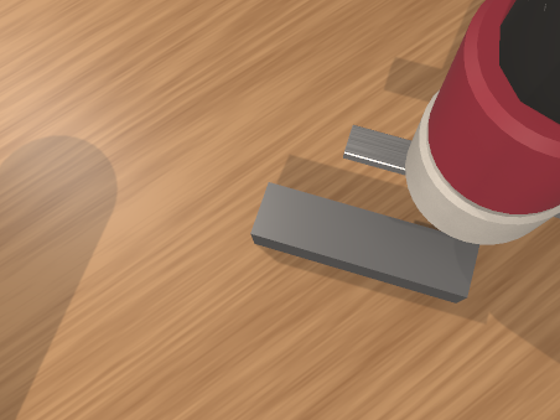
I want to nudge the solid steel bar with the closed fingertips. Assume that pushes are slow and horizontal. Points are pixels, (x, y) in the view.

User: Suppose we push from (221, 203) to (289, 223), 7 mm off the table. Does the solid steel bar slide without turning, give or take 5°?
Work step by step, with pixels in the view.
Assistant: In the view, it goes mostly right.
The center of mass is at (363, 243).
The push's line passes through the center of mass.
Pushing right, through the center of mass, slides it with almost no turn.
Answer: Yes.
